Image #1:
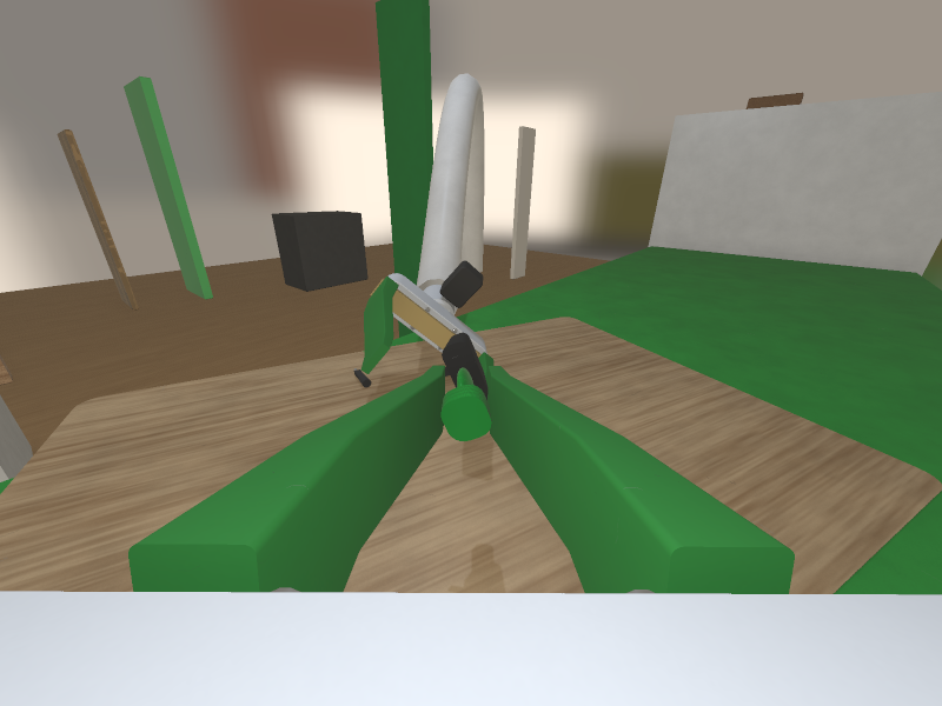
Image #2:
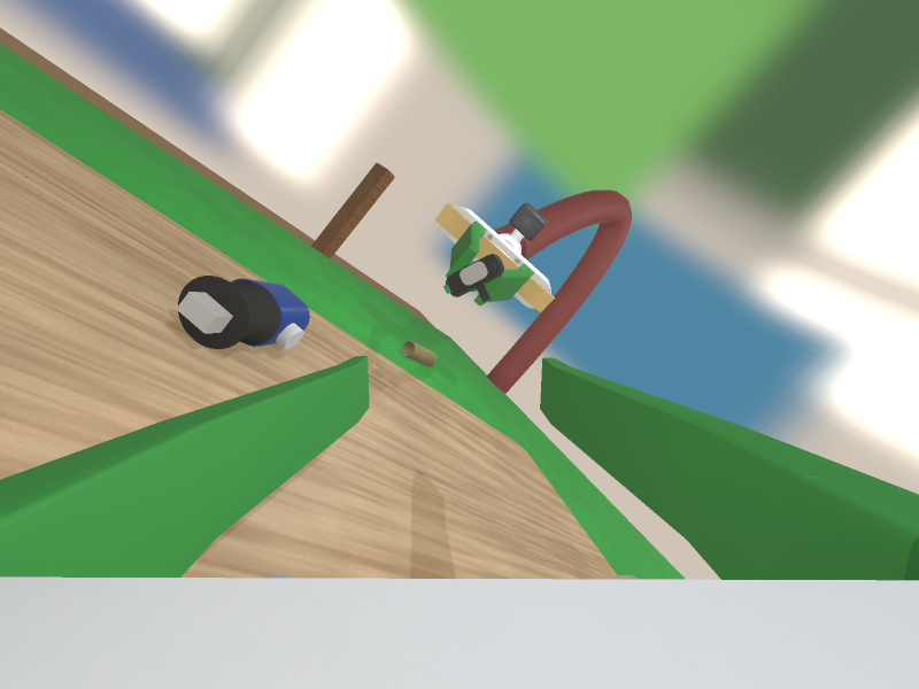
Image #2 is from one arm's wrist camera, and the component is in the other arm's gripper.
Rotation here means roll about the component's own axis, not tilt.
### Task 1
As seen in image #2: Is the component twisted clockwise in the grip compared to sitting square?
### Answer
Yes
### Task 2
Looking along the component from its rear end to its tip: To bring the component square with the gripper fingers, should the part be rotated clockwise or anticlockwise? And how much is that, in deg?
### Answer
Clockwise, 22°
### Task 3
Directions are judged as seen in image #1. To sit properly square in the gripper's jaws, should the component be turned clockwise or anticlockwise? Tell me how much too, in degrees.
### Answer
Clockwise, 22°
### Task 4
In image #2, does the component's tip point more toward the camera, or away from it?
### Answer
Toward
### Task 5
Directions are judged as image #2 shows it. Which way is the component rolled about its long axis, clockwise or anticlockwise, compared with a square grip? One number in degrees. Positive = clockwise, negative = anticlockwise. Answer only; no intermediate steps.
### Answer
22
